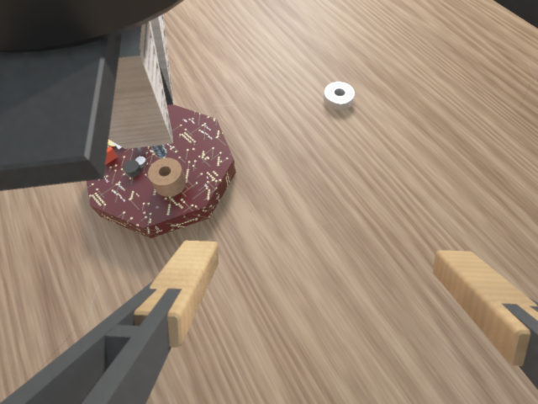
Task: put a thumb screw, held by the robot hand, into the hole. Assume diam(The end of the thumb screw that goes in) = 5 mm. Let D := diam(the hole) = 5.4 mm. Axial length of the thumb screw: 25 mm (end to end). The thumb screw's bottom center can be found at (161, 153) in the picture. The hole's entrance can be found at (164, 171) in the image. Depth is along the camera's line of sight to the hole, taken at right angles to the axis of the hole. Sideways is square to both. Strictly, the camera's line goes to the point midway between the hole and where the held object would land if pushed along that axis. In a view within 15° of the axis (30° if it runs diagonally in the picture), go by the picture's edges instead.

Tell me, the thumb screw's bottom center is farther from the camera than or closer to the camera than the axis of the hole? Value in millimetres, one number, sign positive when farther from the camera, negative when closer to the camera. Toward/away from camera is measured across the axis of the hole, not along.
-3
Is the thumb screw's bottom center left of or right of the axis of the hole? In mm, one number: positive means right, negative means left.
+2
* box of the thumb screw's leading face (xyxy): [155, 149, 167, 158]
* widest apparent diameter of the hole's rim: 13 px
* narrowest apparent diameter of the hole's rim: 10 px
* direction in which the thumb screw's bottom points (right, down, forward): [0.02, 0.49, 0.87]
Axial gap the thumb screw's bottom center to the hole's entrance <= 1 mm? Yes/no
no
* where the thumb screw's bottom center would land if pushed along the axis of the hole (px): (170, 173)
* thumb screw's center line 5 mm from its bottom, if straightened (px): (157, 146)
